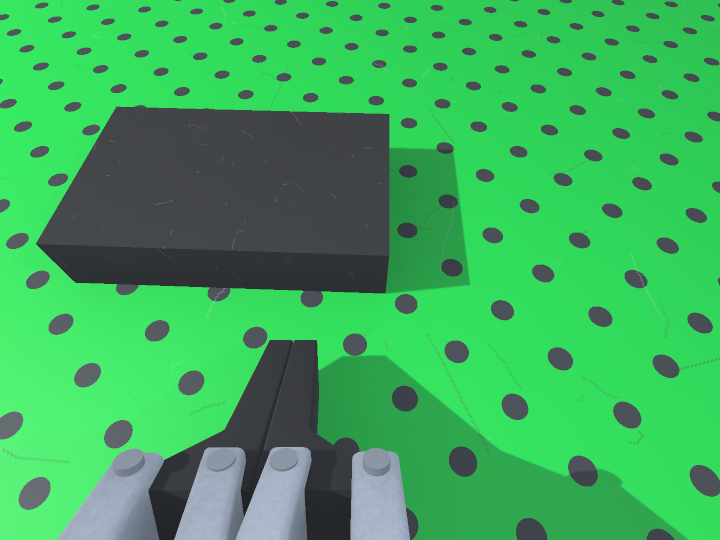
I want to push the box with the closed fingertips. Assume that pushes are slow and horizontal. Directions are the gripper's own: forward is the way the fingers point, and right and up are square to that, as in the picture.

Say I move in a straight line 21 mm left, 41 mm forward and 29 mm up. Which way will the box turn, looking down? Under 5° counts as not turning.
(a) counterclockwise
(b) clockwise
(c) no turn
c

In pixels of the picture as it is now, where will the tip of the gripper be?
(245, 224)
